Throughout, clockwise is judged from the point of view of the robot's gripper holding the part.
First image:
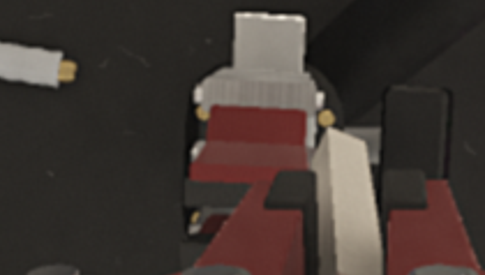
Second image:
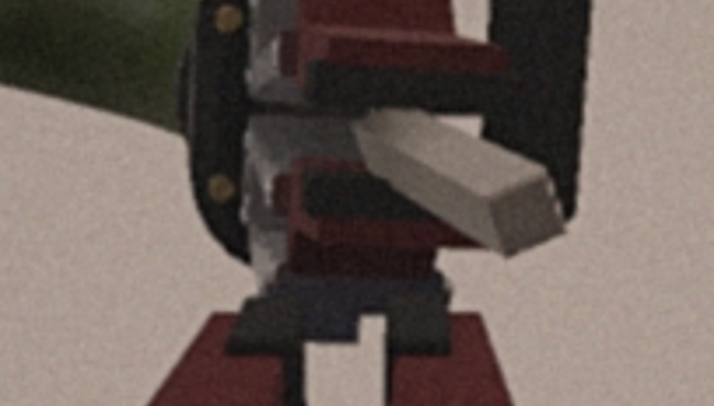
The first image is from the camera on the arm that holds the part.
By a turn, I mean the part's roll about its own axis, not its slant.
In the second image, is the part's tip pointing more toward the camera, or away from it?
Toward
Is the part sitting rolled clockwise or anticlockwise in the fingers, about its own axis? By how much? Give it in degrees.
Clockwise, 25.6°
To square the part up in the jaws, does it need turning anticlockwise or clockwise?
Anticlockwise
